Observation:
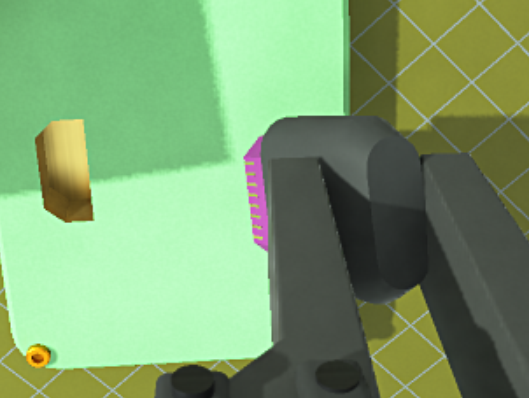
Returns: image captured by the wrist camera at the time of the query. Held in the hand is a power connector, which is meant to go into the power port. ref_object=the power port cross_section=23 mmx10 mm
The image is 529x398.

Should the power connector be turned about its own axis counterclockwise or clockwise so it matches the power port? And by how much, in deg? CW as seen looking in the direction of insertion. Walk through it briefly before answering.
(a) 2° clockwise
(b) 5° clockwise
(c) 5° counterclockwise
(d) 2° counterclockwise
Across its tip, its midline runs from [263, 135] to [277, 255]
Matched to the power port, that would run from [261, 135] to [279, 255]
So it's rolled about 2° clockwise
=> d
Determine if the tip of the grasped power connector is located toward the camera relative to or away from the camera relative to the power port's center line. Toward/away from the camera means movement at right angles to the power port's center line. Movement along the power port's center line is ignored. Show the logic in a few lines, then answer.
Tip at [270, 195], power port at [64, 172]
Gap along the axis ≈ 14.2 mm
Pushed straight in, it lands at [264, 160]
Its miss has a component of 20.7 px toward the camera
Scale that way ≈ 4.44 px/mm
Offset = 20.7 / 4.44 = 4.7 mm
=> toward
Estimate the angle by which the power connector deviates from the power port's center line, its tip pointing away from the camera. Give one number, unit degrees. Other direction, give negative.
26
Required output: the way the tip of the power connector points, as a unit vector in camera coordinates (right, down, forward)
[-0.43, 0.07, 0.90]
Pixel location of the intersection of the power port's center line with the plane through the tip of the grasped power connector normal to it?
[55, 208]
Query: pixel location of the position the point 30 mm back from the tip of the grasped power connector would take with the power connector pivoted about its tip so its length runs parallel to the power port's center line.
[285, 288]
